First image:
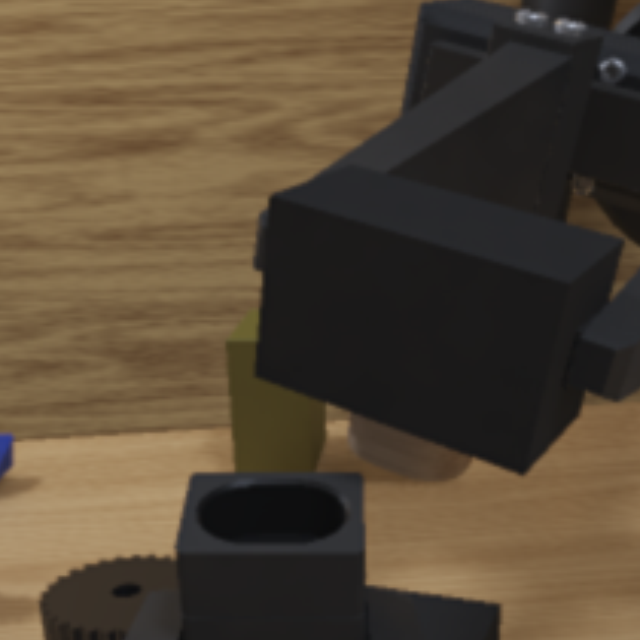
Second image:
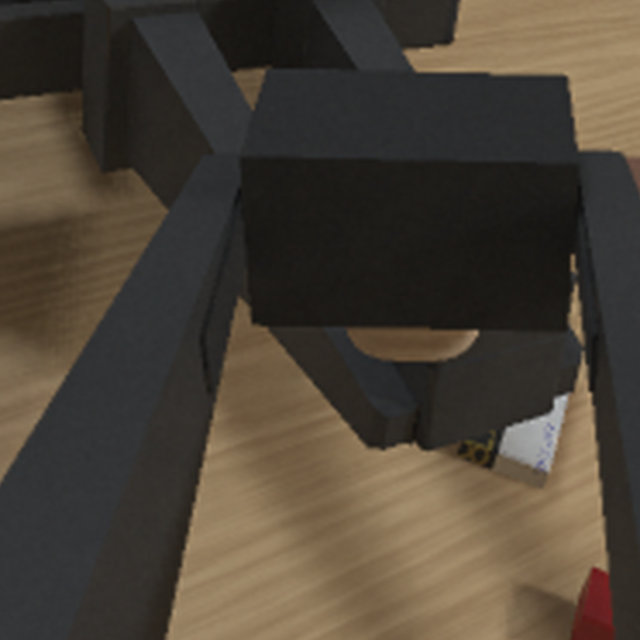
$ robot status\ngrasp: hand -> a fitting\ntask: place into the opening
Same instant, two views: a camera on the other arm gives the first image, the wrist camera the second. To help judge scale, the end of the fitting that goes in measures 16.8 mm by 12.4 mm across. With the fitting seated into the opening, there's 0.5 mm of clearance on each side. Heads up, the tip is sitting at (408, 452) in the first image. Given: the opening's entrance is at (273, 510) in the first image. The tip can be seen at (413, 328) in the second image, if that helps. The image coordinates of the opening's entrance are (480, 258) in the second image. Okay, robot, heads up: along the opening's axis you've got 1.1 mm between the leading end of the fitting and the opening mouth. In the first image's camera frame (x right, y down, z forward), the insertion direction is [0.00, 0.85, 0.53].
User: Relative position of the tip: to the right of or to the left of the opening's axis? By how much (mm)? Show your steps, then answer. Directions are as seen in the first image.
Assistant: Tip at (408, 452), opening at (273, 510)
Gap along the axis ≈ 1.1 mm
Pushed straight in, it lands at (407, 459)
Its miss has a component of 134.2 px right
Scale that way ≈ 7.96 px/mm
Offset = 134.2 / 7.96 = 16.9 mm
So: 16.9 mm right
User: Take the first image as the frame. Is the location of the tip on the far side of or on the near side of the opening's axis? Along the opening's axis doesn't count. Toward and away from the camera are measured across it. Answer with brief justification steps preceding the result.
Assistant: The first image: tip at (408, 452), opening at (273, 510)
The second image: tip at (413, 328), opening at (480, 258)
Let g be the gap along the axis, d the offset away from the first image's camera, and s the offset to the right in the first image
s ≈ 16.9 mm
In the first image it looks 6.8 mm out along the axis: 0.83 g + 0.55 d - 0.04 s = 6.8
In the second image it looks -9.6 mm out along the axis: 0.84 g - 0.45 d - 0.31 s = -9.6
Solving: g = 1.2 mm, d = 11.8 mm
So: far side
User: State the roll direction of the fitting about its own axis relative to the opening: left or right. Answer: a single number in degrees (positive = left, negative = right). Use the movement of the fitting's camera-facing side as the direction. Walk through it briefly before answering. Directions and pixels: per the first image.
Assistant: Across its tip, its midline runs from (355, 432) to (462, 472)
Matched to the opening, that would run from (347, 446) to (467, 458)
So it's rolled about 30° left
So: 30
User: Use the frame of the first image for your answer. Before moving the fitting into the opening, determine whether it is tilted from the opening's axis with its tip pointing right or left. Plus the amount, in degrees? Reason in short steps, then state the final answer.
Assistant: Tip at (408, 452)
30 mm back along its center line: (446, 228)
If it were straight, that would be at (416, 227)
The difference has a component of 30.2 px right
At about 8.67 px/mm, that's 30.2 / 8.67 = 3.5 mm
Its rear end leans asin(3.5 / 30) = 7° that way, so its tip points left
So: 7 deg left
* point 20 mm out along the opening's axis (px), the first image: (267, 360)
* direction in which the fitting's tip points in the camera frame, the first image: [-0.12, 0.85, 0.52]
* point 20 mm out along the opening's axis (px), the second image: (498, 132)
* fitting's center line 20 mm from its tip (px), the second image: (413, 195)
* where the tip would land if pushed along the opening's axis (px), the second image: (412, 335)
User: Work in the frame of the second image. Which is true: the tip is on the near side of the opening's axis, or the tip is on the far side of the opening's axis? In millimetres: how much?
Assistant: 19.2 mm to the near side
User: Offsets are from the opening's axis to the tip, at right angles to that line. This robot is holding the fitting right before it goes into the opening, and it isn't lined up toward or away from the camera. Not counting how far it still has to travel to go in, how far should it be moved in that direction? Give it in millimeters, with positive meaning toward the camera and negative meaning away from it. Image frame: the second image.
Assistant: -19.2 mm
